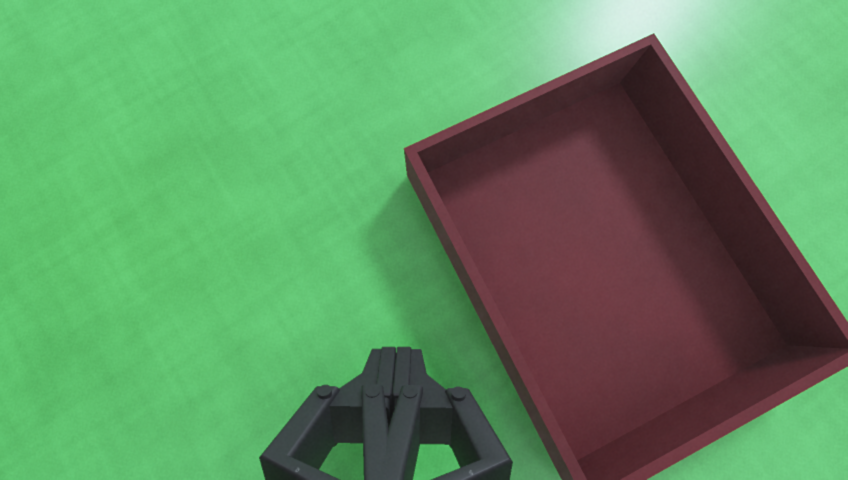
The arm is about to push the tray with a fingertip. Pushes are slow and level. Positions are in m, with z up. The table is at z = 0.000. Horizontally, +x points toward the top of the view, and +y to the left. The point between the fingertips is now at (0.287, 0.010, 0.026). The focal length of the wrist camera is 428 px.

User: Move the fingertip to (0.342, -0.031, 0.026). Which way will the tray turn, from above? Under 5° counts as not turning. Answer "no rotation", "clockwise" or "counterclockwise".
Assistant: clockwise
